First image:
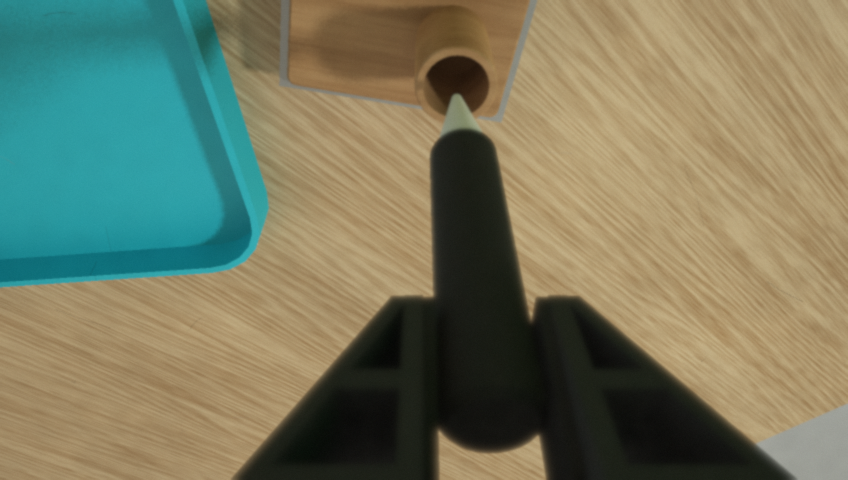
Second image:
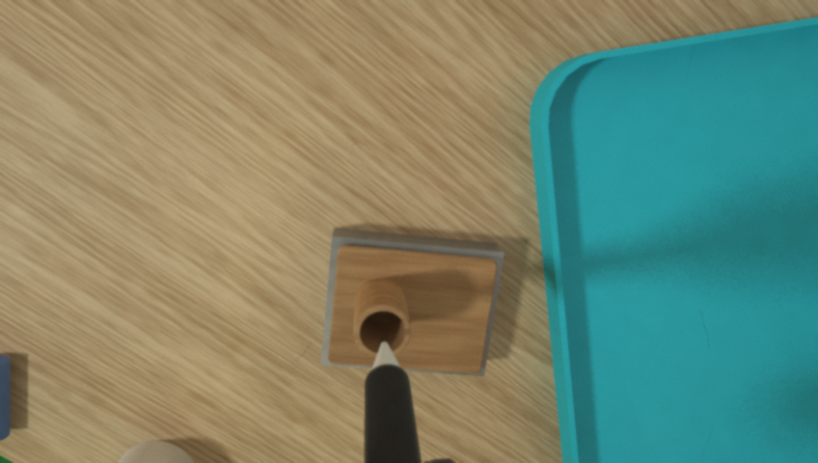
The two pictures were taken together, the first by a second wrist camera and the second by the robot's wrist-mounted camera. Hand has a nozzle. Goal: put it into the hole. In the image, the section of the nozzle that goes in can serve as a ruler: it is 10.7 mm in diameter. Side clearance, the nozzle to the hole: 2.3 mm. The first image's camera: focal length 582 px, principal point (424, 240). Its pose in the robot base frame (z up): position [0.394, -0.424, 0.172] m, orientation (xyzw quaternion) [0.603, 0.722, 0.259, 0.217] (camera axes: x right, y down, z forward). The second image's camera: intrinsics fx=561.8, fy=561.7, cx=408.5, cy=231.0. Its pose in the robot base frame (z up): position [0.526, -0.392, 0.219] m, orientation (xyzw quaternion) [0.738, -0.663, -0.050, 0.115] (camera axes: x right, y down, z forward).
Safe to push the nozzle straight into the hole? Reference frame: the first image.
Yes. It's lined up and straight, so slide it straight in.

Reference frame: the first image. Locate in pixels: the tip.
(456, 98)

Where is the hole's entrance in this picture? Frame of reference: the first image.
(456, 87)

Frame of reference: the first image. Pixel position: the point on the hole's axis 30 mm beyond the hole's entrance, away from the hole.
(462, 155)

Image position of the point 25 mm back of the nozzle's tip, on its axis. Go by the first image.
(463, 158)

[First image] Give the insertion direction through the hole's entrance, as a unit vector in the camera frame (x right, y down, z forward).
[0.00, -0.64, 0.77]

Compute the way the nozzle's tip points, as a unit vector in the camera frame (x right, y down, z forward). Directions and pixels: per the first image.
[-0.01, -0.63, 0.78]

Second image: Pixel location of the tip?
(384, 344)

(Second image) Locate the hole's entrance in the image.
(382, 332)

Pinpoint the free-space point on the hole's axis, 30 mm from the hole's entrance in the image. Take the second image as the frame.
(386, 376)

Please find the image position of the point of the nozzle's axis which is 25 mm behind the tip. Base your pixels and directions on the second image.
(387, 384)

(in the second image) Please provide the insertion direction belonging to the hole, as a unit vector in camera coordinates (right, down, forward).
[-0.08, -0.24, 0.97]

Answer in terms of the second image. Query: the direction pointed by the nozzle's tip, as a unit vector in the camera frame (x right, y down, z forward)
[-0.07, -0.24, 0.97]

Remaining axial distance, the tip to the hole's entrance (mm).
7.6 mm

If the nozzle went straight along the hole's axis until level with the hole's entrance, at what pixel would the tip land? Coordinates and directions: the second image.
(383, 334)

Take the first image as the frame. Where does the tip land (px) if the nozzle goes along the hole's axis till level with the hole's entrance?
(455, 83)

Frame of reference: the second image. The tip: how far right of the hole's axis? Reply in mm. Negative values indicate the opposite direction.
0.3
